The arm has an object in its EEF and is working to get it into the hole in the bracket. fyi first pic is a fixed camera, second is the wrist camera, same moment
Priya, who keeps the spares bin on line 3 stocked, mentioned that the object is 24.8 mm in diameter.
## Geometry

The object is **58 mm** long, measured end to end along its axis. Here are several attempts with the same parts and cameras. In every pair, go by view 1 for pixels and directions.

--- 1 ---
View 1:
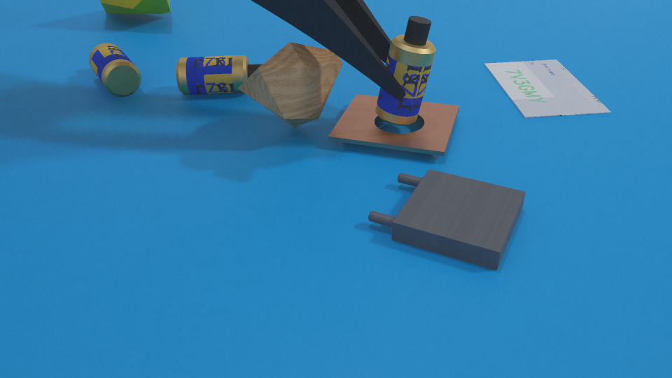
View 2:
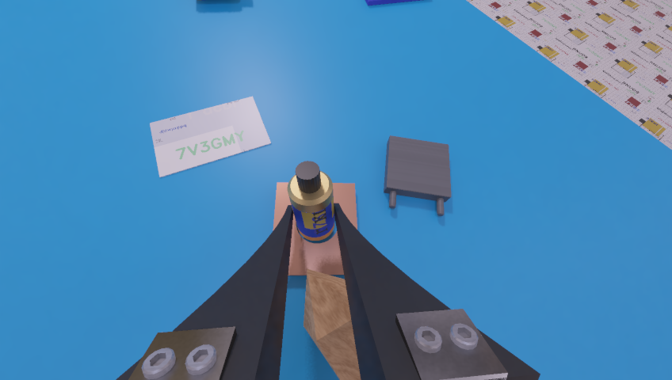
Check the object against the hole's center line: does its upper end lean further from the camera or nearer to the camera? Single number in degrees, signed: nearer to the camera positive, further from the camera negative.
-2
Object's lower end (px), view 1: [395, 117]
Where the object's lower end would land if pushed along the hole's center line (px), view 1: [395, 120]
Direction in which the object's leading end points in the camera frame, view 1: [-0.17, 0.82, 0.54]

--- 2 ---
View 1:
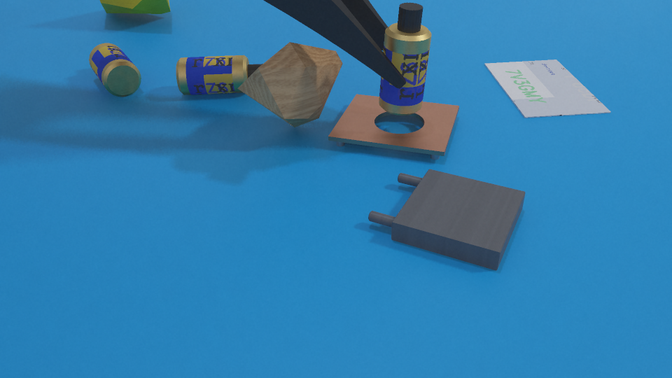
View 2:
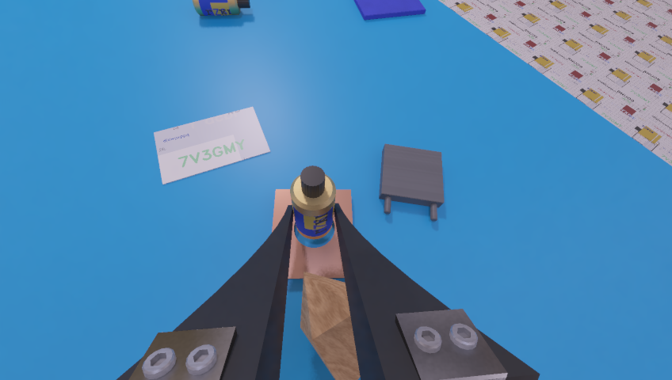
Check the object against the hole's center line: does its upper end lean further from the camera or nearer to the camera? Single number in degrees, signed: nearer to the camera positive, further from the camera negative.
1
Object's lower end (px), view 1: [399, 106]
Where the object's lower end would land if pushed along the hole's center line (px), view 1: [399, 121]
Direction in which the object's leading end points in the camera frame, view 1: [-0.04, 0.81, 0.58]

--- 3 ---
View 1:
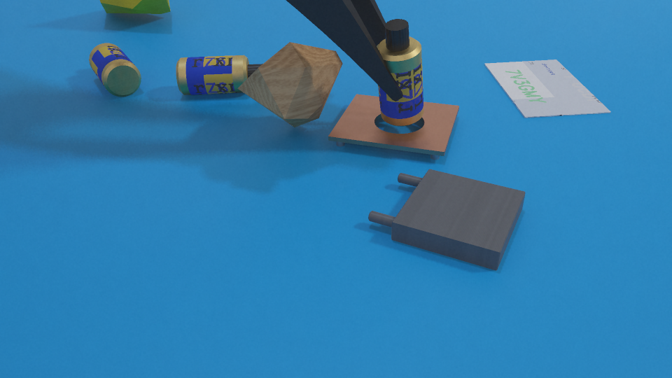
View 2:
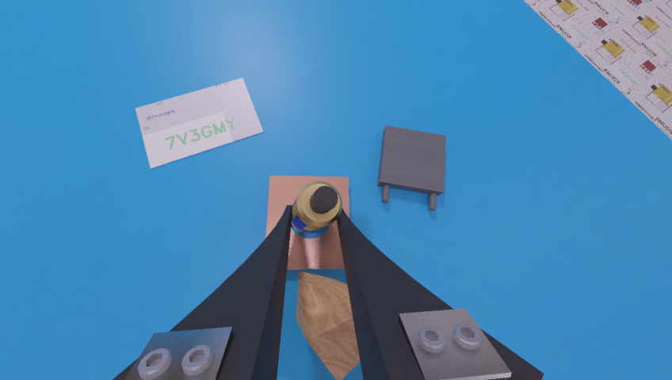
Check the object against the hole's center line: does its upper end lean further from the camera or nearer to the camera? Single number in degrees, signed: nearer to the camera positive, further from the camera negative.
10
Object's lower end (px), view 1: [402, 115]
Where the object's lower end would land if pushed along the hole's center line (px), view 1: [402, 120]
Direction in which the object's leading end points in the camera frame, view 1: [0.13, 0.72, 0.69]

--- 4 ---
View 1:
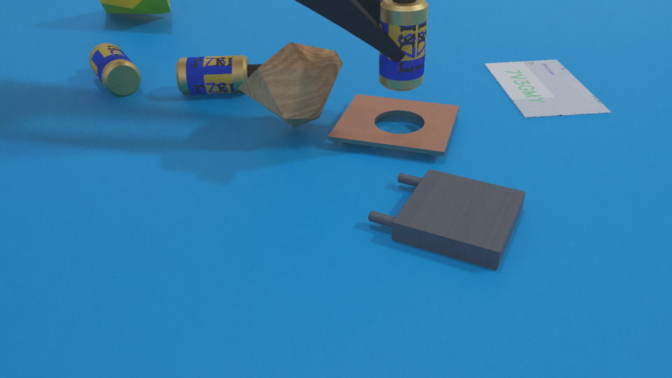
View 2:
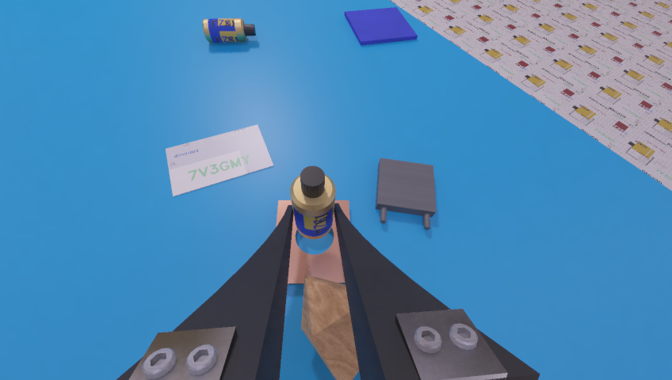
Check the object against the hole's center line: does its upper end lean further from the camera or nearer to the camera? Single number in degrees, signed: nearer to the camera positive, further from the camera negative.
0
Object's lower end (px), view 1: [400, 83]
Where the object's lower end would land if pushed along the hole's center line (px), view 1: [399, 121]
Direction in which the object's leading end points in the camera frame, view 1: [0.03, 0.83, 0.56]

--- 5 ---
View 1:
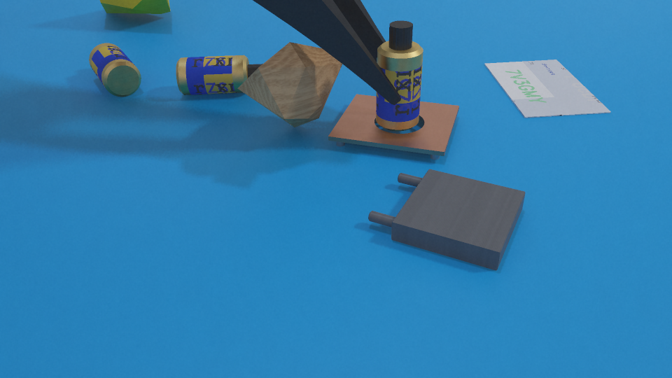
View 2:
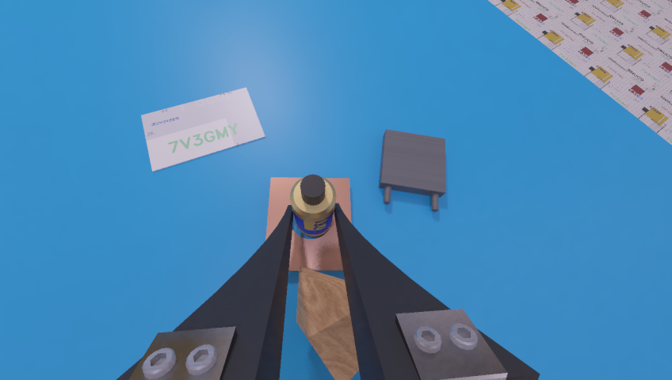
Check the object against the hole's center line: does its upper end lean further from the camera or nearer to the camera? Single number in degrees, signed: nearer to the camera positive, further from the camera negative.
0
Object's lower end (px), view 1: [397, 122]
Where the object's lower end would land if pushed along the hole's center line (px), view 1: [397, 122]
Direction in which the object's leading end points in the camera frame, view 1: [0.02, 0.82, 0.57]

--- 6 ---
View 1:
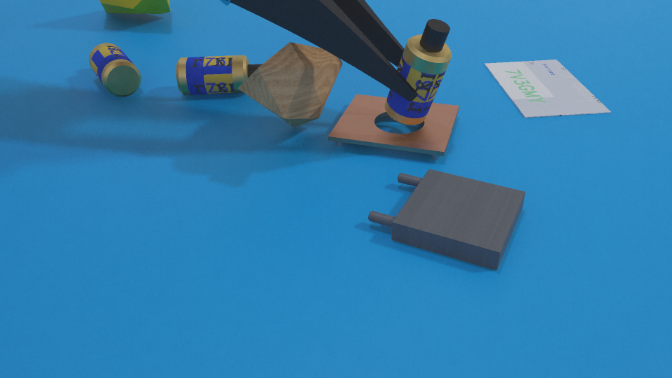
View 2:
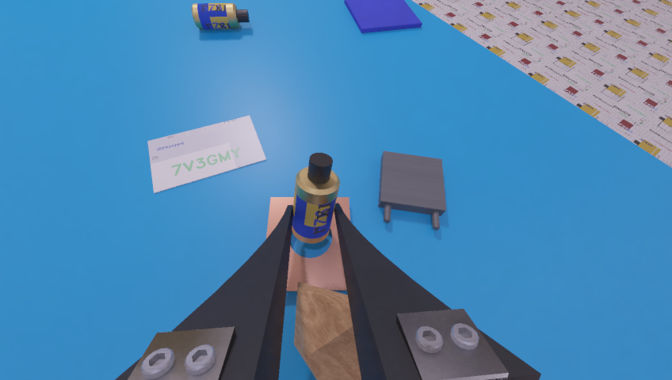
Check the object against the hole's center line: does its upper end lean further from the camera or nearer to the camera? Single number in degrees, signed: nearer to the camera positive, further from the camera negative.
10
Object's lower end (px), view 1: [404, 113]
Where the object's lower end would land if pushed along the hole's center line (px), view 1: [403, 122]
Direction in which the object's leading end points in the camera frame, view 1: [-0.22, 0.68, 0.70]
